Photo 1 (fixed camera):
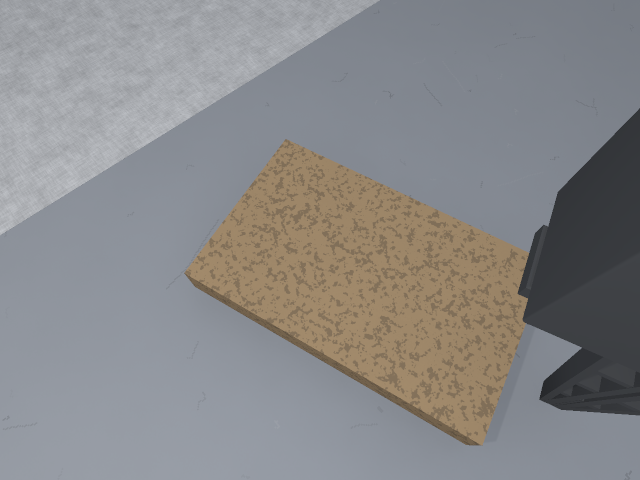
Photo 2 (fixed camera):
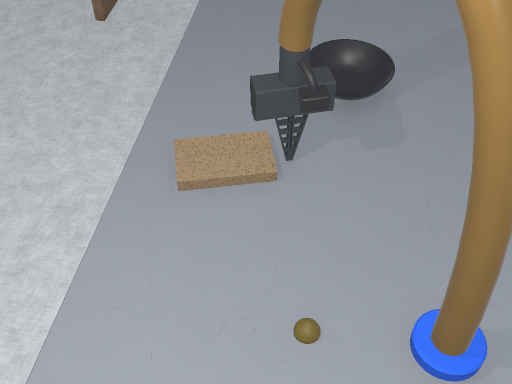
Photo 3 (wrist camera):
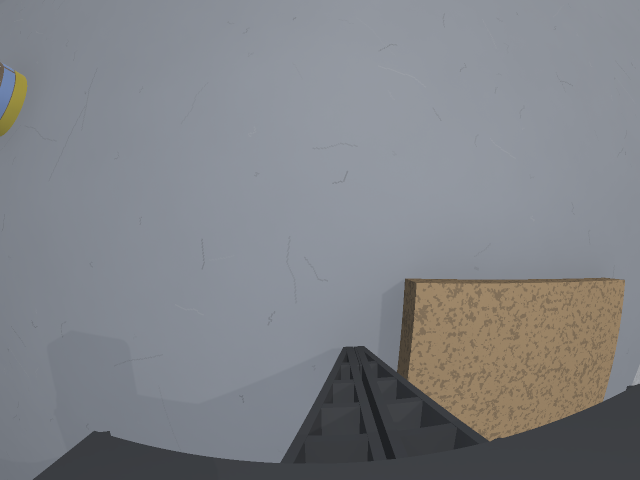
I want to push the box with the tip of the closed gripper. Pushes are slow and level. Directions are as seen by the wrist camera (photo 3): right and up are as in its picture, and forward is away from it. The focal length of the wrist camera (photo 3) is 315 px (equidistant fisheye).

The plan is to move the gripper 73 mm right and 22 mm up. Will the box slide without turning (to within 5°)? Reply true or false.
false

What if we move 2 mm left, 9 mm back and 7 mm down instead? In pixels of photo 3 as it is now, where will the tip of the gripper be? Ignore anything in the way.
[351, 375]

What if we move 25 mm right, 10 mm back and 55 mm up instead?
[412, 243]

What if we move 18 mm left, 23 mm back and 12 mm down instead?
[316, 399]

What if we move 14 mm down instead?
[352, 380]

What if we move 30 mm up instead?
[354, 296]
